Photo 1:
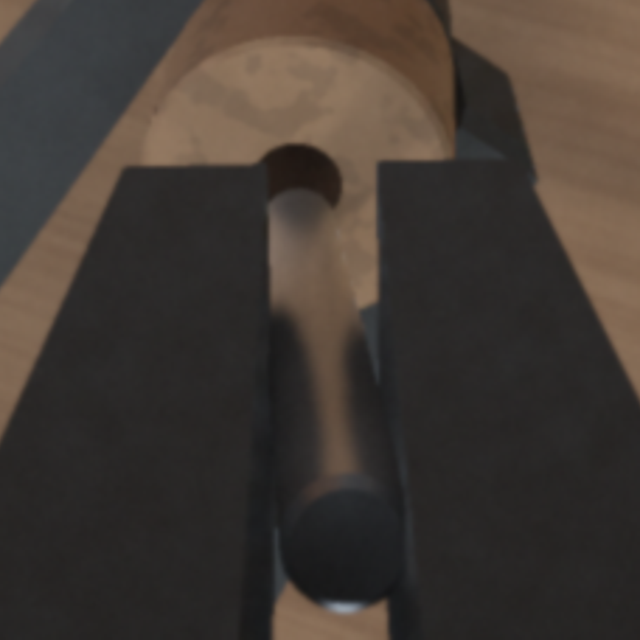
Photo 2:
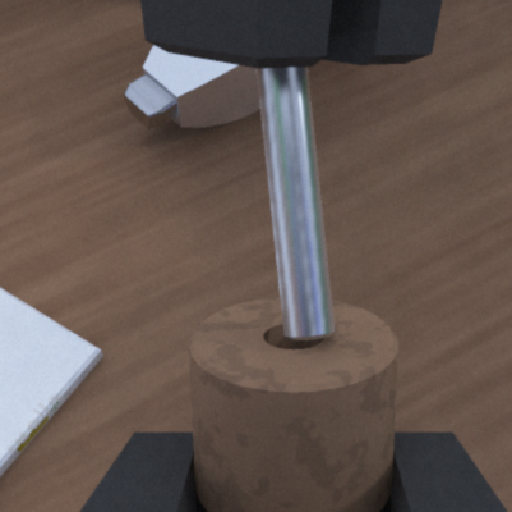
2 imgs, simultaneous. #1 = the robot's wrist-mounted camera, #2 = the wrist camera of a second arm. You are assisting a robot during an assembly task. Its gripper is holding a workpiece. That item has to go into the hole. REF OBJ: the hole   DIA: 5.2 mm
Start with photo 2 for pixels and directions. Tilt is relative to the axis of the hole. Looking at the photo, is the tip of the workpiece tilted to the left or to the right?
To the right.

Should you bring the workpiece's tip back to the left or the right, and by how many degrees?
The left, 6.2°

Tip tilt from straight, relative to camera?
18.3° toward the camera.

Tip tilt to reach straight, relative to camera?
18.3° away from the camera.

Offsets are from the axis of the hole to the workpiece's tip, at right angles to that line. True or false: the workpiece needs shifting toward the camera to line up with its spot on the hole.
False

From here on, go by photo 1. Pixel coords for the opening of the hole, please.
[296, 184]

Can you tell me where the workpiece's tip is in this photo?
[298, 225]

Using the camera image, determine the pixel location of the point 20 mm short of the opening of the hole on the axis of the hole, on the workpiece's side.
[267, 390]

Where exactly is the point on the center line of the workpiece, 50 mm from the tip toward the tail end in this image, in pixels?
[347, 542]

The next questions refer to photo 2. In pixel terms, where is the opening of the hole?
[293, 336]

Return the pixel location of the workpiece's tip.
[309, 337]

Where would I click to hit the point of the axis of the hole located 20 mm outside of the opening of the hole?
[293, 103]

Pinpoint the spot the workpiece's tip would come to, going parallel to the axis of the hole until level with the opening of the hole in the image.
[309, 345]

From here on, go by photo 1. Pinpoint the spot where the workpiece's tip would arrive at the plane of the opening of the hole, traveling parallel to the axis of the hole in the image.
[299, 218]
